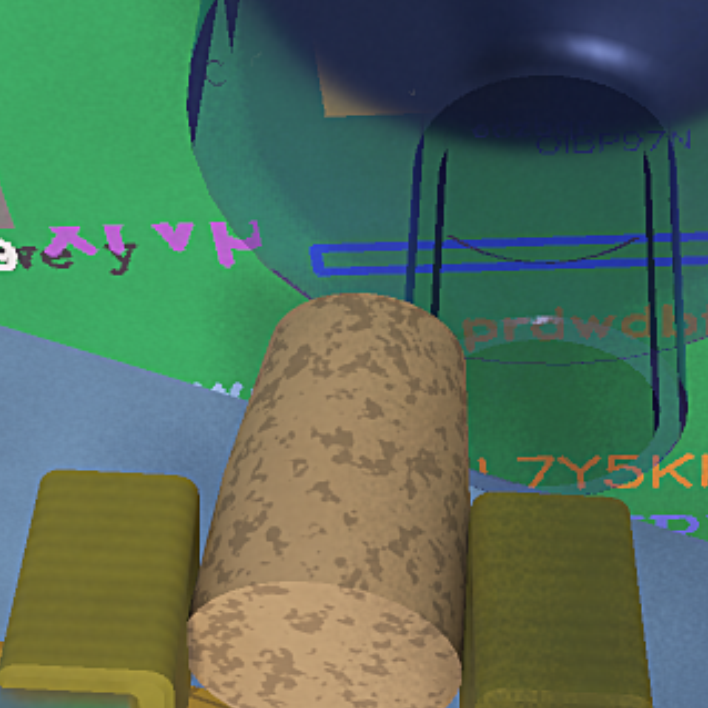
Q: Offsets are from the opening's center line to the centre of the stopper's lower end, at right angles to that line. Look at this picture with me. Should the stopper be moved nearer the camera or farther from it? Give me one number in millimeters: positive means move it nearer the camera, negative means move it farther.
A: -11 mm

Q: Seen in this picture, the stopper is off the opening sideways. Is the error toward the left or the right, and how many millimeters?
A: Toward the left, 13 mm

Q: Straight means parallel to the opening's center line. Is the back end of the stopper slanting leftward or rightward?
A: It slants leftward.

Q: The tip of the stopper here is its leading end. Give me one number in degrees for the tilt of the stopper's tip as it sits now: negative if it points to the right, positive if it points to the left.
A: -3°
